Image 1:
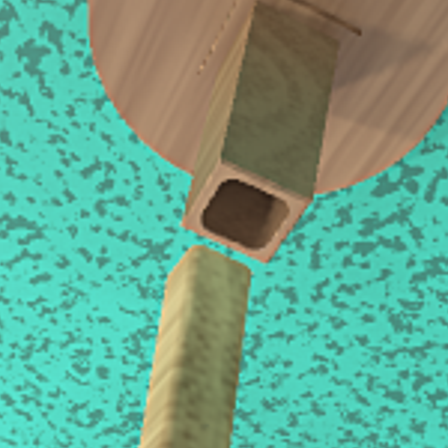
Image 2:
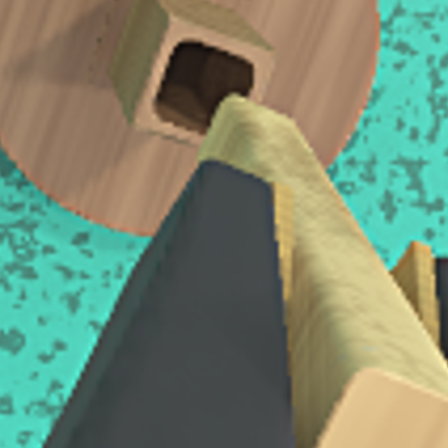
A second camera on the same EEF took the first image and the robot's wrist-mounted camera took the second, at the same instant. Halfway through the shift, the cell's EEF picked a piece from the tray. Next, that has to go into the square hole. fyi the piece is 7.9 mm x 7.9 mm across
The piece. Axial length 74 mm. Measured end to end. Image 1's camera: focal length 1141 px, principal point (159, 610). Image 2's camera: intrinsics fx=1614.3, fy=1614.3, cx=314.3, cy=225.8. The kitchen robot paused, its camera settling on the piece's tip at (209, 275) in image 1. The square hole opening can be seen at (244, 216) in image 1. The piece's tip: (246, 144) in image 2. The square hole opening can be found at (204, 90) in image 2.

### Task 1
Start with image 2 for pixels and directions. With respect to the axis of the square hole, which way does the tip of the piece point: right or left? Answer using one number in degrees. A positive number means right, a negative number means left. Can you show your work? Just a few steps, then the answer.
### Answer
Tip at (246, 144)
50 mm back along its center line: (324, 308)
If it were straight, that would be at (363, 317)
The difference has a component of 39.5 px left
At about 14.76 px/mm, that's 39.5 / 14.76 = 2.7 mm
Its back end leans asin(2.7 / 50) = 3° that way, so its tip points right
Answer: +3
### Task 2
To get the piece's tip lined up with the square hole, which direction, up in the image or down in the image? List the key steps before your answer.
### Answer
Tip at (246, 144), square hole at (204, 90)
Gap along the axis ≈ 12.6 mm
Pushed straight in, it lands at (227, 115)
Its miss has a component of 26.2 px down in the image
Scale that way ≈ 9.55 px/mm
Offset = 26.2 / 9.55 = 2.7 mm
Answer: Up
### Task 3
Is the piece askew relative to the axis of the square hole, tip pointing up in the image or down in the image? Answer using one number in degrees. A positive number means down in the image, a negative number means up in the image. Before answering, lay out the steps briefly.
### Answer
Tip at (246, 144)
50 mm back along its center line: (324, 308)
If it were straight, that would be at (363, 317)
The difference has a component of 11.1 px up in the image
At about 14.22 px/mm, that's 11.1 / 14.22 = 0.8 mm
Its back end leans asin(0.8 / 50) = 1° that way, so its tip points down in the image
Answer: +1
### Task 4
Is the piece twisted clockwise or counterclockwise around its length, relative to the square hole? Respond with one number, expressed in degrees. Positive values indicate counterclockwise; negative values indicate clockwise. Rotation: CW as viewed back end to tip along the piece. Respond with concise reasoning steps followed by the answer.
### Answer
Across its tip, its midline runs from (229, 180) to (264, 106)
Matched to the square hole, that would run from (232, 181) to (261, 105)
So it's rolled about 5° clockwise
Answer: -5
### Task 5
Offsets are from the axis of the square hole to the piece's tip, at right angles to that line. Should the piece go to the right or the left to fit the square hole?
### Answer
It should go to the left.
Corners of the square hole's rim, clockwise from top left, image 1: (226, 174), (294, 206), (261, 254), (195, 225)
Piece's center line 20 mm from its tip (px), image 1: (188, 419)
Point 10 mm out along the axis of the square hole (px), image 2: (217, 111)
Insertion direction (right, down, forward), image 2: [-0.20, -0.28, 0.94]
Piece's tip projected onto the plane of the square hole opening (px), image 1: (226, 195)
